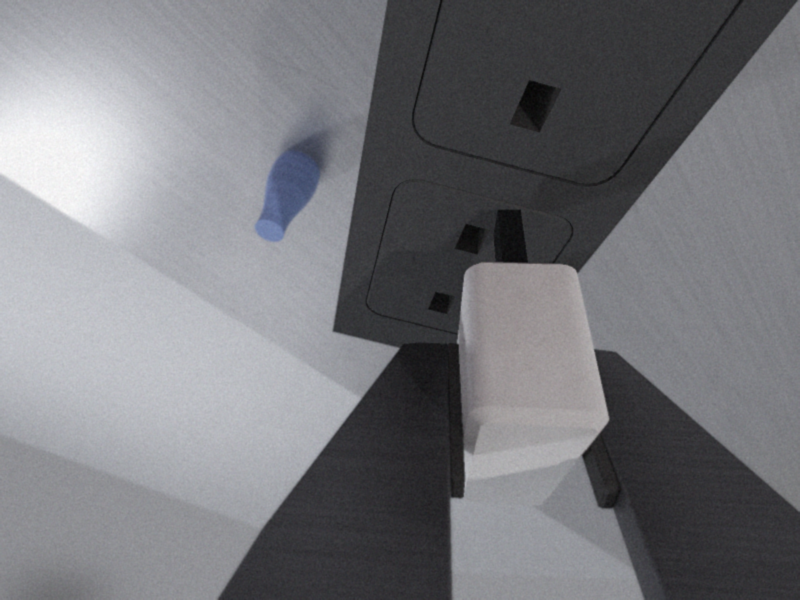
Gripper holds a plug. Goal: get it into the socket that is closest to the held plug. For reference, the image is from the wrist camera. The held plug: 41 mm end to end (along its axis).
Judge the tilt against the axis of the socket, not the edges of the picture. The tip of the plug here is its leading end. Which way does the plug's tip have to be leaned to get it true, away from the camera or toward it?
Away
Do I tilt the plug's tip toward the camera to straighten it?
No.
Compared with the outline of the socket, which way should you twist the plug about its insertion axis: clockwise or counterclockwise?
Twist it clockwise.
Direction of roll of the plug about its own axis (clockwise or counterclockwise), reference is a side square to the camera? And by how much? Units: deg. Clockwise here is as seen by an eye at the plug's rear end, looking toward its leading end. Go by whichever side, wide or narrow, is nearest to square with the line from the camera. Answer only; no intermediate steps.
Clockwise, 10°
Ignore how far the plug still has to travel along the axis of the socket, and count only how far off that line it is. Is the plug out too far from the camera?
No
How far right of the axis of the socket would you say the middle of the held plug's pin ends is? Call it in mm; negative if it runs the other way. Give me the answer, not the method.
+8.8
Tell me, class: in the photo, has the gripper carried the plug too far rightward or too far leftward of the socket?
It has carried it too far rightward.
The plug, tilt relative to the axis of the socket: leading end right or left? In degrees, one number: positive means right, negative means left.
-4
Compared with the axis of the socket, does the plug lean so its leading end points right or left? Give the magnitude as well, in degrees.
Left, 4°
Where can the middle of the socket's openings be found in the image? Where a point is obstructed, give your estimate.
[455, 274]
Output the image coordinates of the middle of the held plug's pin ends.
[498, 261]
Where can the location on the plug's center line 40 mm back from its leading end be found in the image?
[515, 463]
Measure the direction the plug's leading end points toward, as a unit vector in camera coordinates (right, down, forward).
[0.08, -0.79, 0.61]
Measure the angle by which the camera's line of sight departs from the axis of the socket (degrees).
48°
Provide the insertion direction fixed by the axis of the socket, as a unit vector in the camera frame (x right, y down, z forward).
[0.16, -0.77, 0.62]
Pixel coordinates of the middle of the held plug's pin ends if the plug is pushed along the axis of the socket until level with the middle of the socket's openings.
[498, 252]
